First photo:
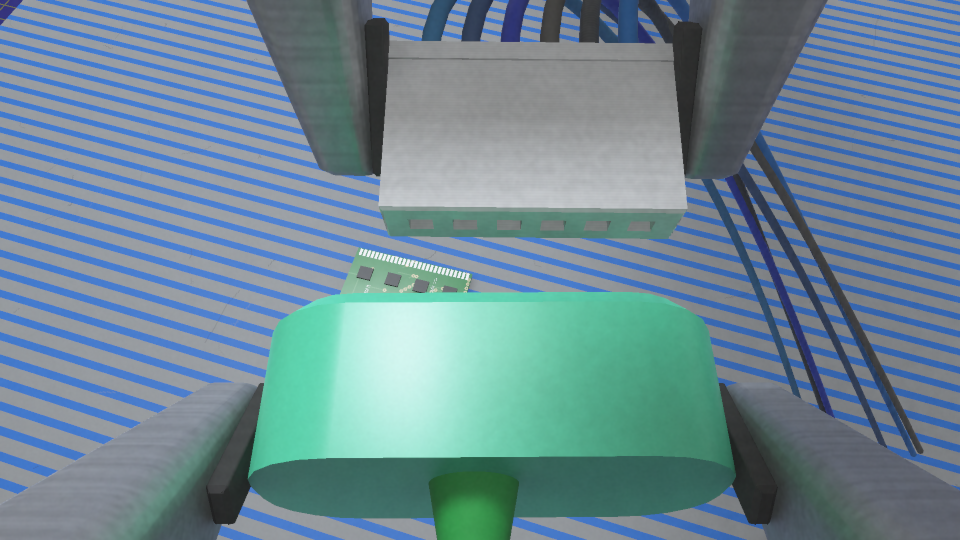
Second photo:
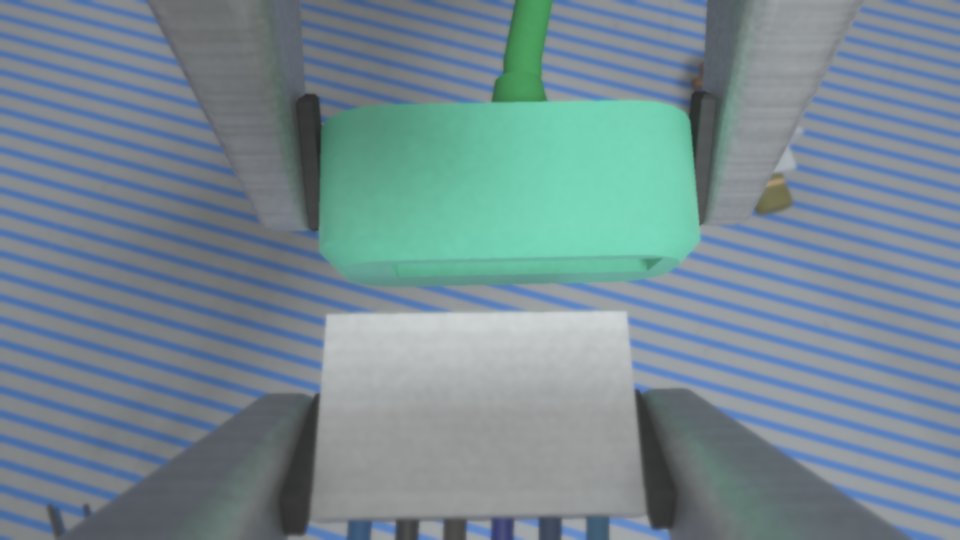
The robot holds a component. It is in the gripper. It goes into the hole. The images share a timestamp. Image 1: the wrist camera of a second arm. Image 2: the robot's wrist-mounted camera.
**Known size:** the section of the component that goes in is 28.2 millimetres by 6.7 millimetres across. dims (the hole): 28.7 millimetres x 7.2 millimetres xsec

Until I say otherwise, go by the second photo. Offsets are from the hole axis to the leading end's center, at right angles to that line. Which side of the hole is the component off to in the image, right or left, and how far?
Left, 5 mm
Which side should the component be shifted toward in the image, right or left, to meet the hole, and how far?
Right, 5 mm
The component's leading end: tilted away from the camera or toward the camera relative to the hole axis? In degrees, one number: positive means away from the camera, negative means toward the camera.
12
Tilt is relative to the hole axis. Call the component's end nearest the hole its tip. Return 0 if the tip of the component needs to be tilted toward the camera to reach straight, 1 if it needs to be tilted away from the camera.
0
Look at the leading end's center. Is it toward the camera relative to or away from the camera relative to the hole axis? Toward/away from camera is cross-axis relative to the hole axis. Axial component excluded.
toward
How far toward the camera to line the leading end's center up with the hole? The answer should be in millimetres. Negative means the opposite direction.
-7
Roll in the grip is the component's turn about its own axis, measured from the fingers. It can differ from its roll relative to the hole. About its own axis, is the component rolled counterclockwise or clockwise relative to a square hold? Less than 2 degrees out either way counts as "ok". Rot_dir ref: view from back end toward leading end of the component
ok
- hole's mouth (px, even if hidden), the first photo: (474, 320)
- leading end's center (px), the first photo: (531, 225)
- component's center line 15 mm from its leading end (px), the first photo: (529, 91)
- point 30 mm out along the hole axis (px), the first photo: (475, 100)
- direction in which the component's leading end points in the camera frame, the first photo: [-0.01, 0.94, -0.35]
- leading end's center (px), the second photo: (477, 321)
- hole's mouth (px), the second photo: (525, 267)
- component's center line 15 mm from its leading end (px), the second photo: (478, 479)
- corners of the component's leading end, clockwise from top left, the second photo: (327, 311), (626, 308), (613, 330), (339, 333)
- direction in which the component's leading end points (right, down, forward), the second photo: [-0.02, -0.92, 0.39]
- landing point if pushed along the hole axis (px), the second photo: (475, 255)
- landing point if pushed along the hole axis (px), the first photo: (533, 285)
